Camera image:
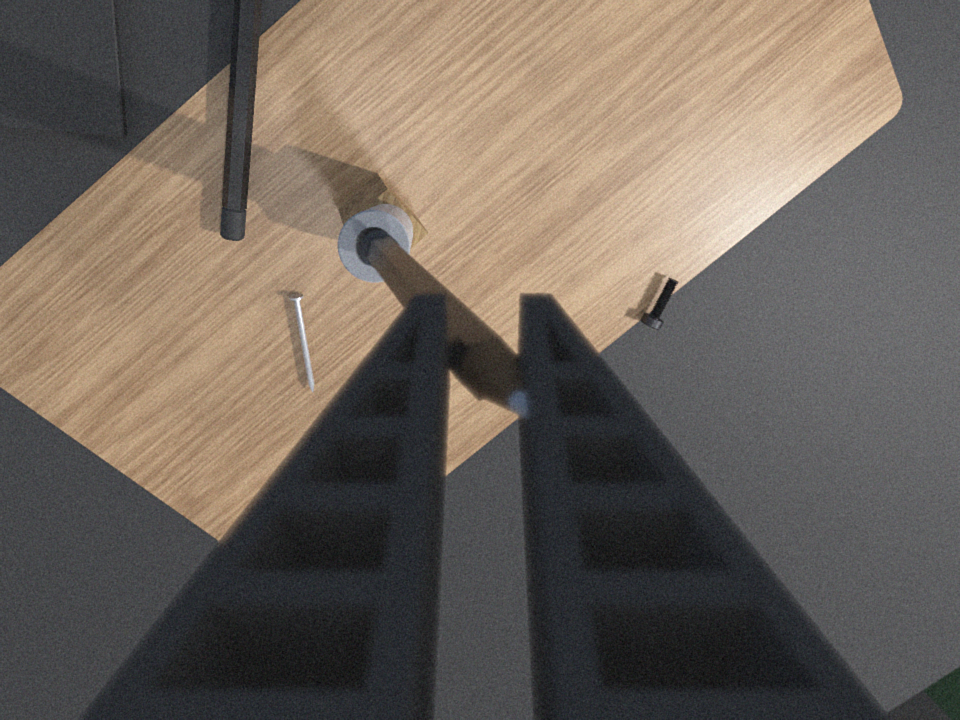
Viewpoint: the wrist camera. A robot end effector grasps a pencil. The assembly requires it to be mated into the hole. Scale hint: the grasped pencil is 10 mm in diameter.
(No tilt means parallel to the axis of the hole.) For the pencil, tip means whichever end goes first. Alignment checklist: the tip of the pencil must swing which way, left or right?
right
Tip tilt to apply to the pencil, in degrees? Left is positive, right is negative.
-11°
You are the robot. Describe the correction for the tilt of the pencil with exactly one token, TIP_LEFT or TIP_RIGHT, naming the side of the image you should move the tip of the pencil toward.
TIP_RIGHT
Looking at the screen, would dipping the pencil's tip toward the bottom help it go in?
Yes
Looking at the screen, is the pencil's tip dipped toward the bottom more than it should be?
No
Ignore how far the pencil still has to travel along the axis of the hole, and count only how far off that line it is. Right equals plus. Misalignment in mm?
1.4 mm
